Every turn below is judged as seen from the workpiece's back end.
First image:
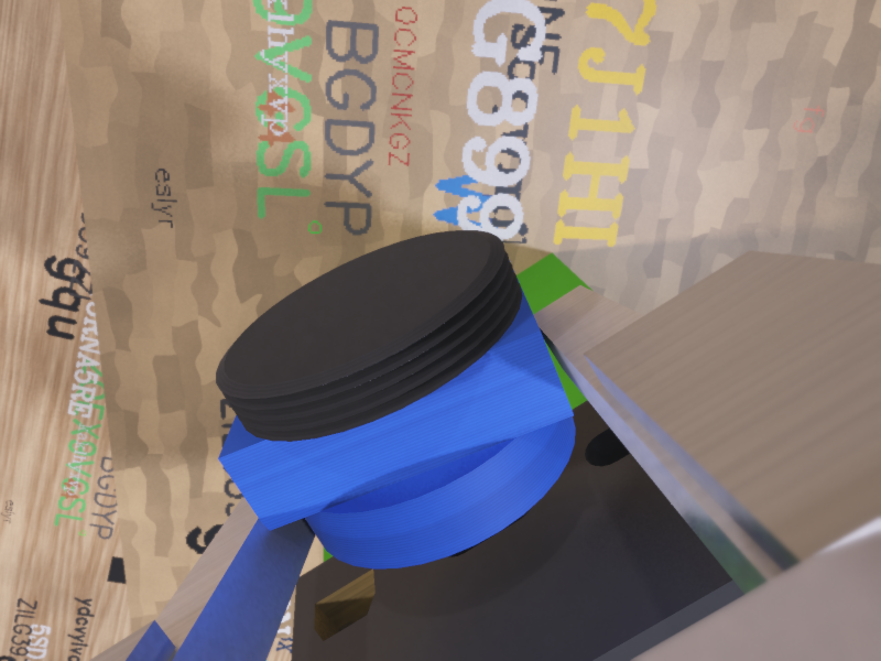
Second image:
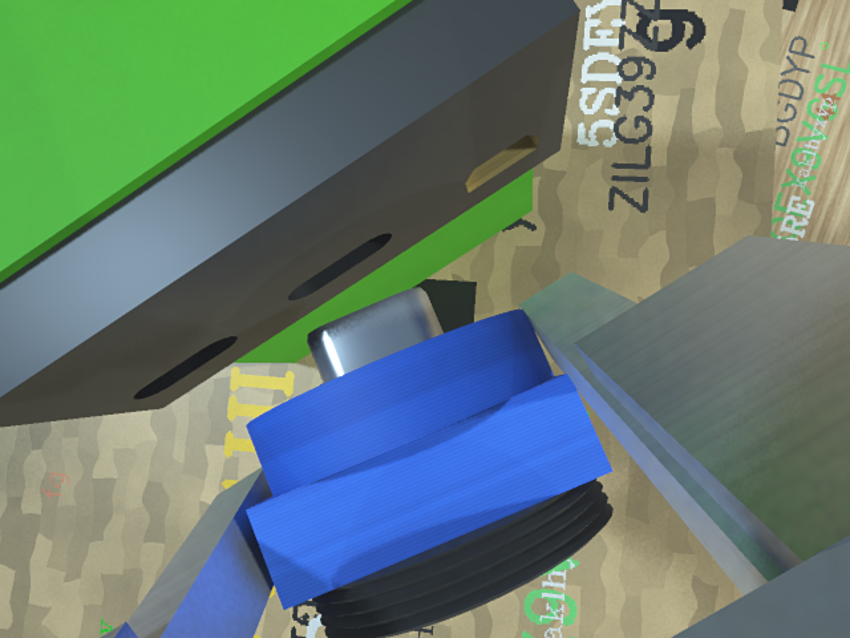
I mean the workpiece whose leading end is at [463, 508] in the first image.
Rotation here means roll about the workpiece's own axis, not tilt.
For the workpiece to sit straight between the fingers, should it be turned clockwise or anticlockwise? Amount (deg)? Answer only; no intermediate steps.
Anticlockwise, 6°
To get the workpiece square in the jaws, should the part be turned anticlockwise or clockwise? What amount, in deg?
Anticlockwise, 6°
